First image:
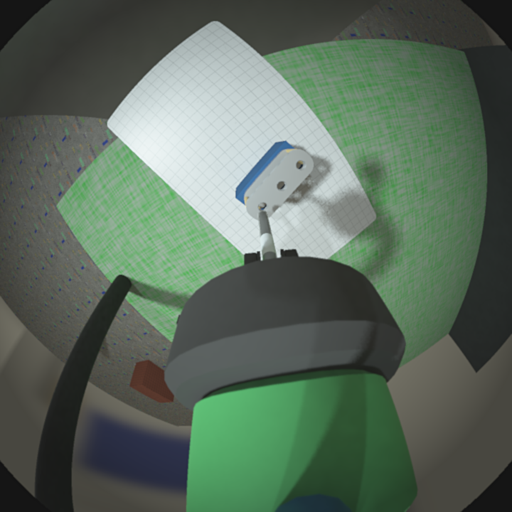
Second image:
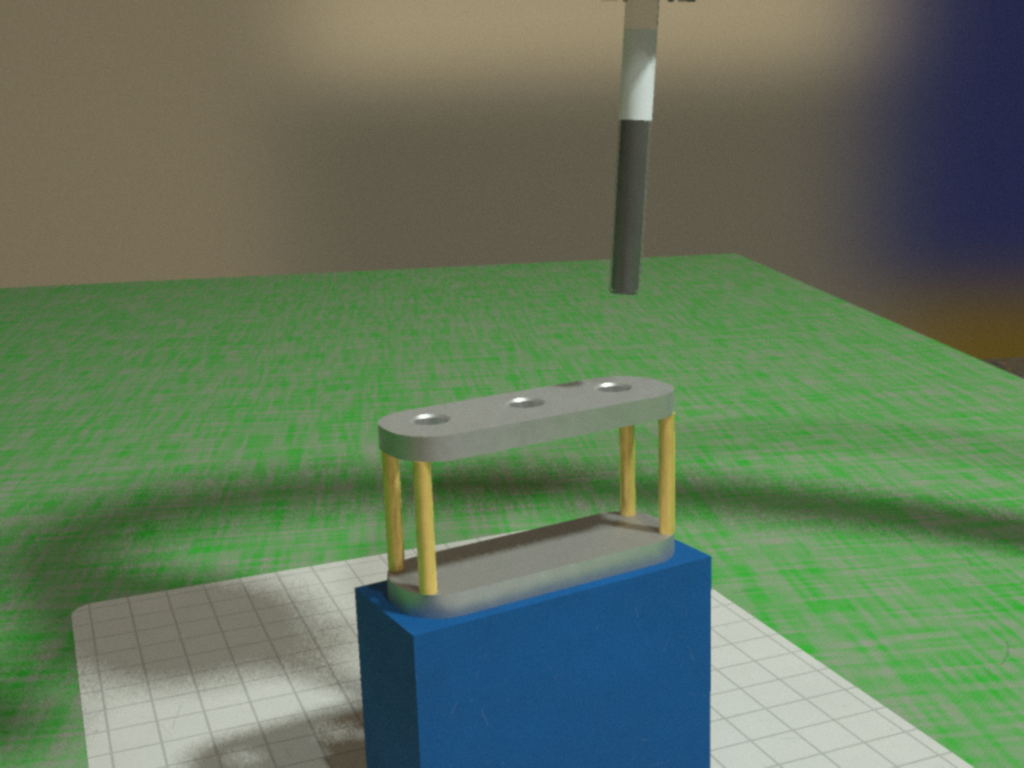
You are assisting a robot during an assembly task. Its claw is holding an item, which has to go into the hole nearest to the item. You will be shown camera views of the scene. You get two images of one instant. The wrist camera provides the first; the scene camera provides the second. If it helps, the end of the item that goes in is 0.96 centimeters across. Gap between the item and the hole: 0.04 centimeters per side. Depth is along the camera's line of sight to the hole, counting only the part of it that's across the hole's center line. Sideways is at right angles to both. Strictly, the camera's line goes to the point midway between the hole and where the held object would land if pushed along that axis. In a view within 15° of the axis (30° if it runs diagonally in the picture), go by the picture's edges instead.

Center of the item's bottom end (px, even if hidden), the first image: [262, 214]
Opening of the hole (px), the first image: [263, 207]
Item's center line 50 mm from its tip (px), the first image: [266, 238]
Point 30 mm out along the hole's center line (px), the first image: [267, 215]
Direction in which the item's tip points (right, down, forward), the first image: [-0.03, -0.54, 0.84]
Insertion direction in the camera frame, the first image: [-0.09, -0.49, 0.86]
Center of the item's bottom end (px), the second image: [624, 292]
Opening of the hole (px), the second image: [612, 387]
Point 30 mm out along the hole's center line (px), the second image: [611, 290]
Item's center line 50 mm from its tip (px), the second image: [634, 122]
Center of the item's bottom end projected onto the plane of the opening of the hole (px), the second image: [625, 389]
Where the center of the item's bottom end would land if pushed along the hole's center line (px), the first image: [259, 206]
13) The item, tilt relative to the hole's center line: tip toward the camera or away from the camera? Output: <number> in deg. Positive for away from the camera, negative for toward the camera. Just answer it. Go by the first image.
-1
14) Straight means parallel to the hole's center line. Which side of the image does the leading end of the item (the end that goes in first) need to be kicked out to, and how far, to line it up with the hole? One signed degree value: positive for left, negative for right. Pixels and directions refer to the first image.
4°
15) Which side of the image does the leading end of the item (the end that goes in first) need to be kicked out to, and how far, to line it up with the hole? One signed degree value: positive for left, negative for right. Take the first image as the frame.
4°
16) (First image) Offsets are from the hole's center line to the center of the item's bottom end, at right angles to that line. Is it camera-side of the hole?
Yes.
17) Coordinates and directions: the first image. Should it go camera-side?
No.
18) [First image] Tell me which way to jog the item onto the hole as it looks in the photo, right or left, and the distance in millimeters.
Right, 3.5 millimeters
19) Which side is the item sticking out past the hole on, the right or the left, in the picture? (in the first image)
left
